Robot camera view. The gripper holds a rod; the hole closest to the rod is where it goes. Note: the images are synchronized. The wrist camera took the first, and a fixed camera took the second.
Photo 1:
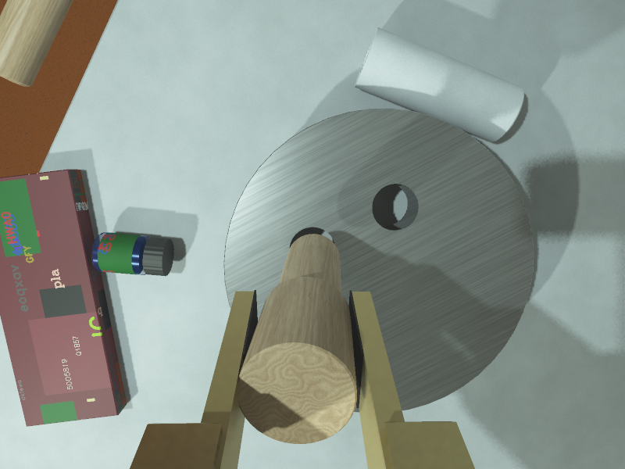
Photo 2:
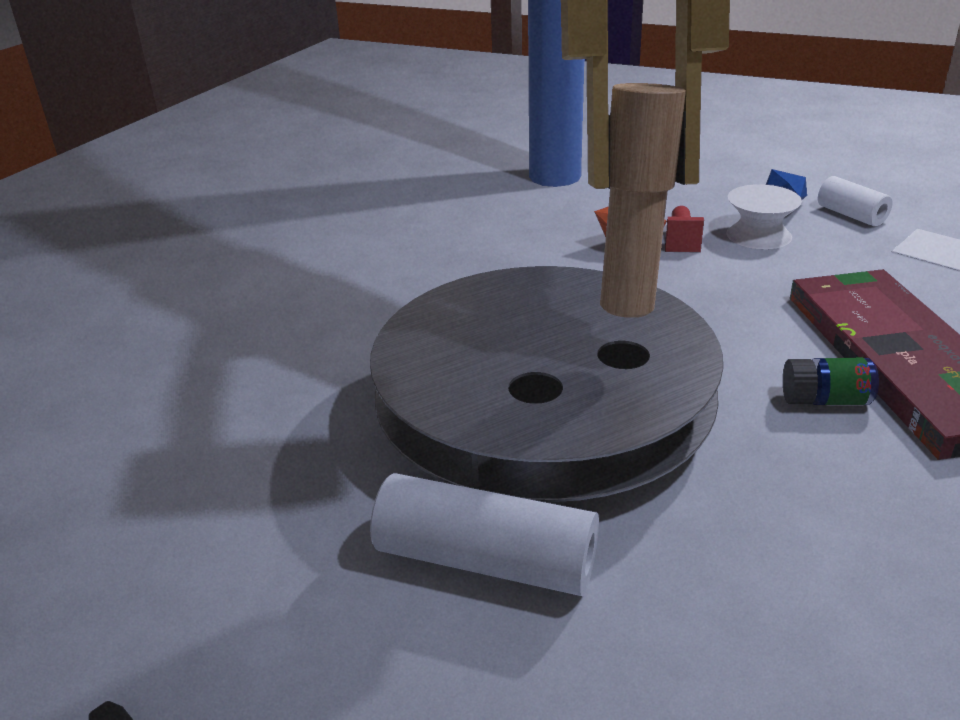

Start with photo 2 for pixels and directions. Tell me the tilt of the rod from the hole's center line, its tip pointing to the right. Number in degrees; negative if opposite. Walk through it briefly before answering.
Tip at [626, 309]
50 mm back along its center line: [636, 211]
If it were straight, that would be at [632, 217]
The difference has a component of 4.1 px to the right
At about 2.15 px/mm, that's 4.1 / 2.15 = 1.9 mm
Its rear end leans asin(1.9 / 50) = 2° that way, so its tip points to the left
So: -2
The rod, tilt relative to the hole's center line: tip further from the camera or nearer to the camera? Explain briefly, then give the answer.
Tip at [626, 309]
50 mm back along its center line: [636, 211]
If it were straight, that would be at [632, 217]
The difference has a component of 7.6 px further from the camera
At about 0.88 px/mm, that's 7.6 / 0.88 = 8.6 mm
Its rear end leans asin(8.6 / 50) = 10° that way, so its tip points nearer to the camera
So: nearer
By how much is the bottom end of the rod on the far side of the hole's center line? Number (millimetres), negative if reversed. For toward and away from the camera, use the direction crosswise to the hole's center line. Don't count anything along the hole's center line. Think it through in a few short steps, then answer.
Tip at [626, 309], hole at [623, 354]
Gap along the axis ≈ 27.7 mm
Pushed straight in, it lands at [623, 355]
Its miss has a component of 1.1 px nearer to the camera
Scale that way ≈ 1.06 px/mm
Offset = 1.1 / 1.06 = 1.0 mm
So: -1.0
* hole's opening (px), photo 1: [312, 250]
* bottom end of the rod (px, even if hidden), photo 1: [313, 257]
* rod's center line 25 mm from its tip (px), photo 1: [311, 276]
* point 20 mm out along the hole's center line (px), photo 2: [625, 321]
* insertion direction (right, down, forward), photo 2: [0.04, 0.83, 0.55]
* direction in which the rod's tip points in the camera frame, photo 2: [-0.03, 0.91, 0.41]
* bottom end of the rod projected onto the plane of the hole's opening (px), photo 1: [312, 248]
